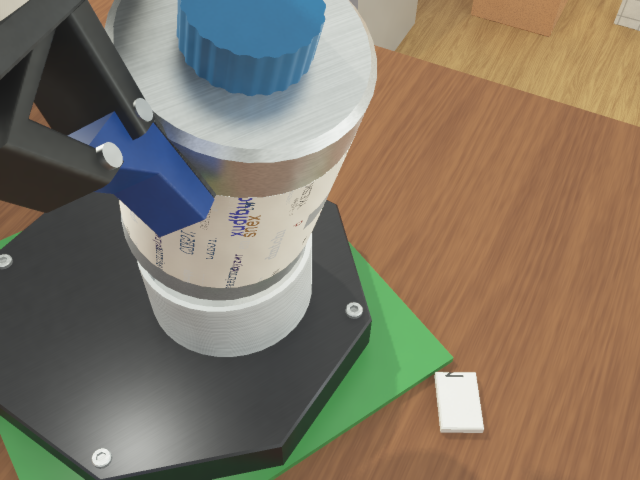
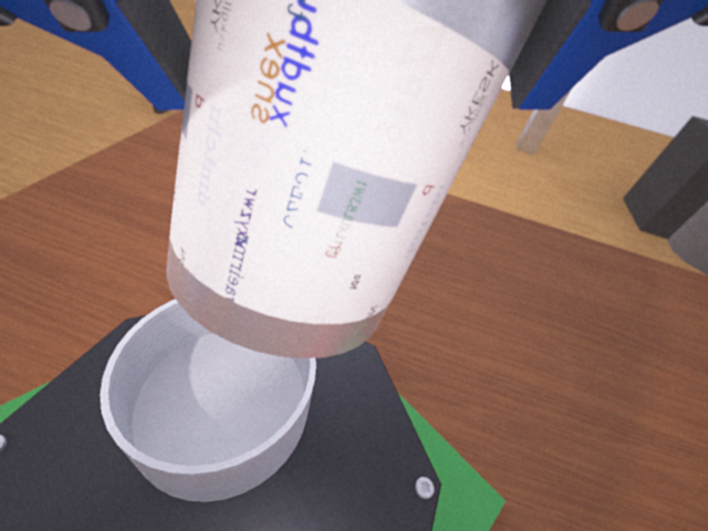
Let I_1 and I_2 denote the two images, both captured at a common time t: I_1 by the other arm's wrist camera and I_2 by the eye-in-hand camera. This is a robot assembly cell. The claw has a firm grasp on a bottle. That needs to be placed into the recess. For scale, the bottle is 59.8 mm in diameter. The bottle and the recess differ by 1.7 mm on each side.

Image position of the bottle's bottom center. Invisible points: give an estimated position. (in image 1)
(217, 215)
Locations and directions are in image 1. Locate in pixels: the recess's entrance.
(224, 237)
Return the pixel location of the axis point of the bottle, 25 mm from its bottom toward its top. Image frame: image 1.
(224, 176)
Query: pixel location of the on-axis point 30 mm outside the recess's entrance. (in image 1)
(215, 183)
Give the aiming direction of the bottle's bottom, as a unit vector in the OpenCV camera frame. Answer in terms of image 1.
[-0.21, 0.42, 0.88]
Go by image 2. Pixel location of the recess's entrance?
(217, 363)
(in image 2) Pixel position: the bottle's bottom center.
(282, 283)
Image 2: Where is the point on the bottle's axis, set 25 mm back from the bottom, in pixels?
(306, 205)
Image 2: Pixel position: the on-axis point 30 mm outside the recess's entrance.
(207, 309)
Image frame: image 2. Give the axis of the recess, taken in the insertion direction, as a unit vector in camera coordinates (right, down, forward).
[-0.17, 0.70, 0.69]
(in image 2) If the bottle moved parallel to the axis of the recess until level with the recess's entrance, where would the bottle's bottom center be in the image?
(279, 351)
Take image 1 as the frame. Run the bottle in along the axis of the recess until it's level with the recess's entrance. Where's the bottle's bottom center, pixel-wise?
(228, 281)
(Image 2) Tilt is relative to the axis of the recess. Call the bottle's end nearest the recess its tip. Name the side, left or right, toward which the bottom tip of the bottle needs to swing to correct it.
right
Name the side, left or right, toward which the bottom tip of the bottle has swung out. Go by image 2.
left
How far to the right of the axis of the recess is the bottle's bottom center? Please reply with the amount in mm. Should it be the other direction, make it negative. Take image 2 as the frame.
21
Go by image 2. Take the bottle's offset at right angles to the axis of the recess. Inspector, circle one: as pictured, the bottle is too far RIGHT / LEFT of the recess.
Right
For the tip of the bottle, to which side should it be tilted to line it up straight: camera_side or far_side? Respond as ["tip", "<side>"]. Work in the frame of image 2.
["tip", "far_side"]
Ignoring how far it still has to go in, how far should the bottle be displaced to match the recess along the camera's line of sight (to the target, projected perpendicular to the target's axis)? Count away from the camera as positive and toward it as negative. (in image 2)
-1 mm
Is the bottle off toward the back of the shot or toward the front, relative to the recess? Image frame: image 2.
Toward the back
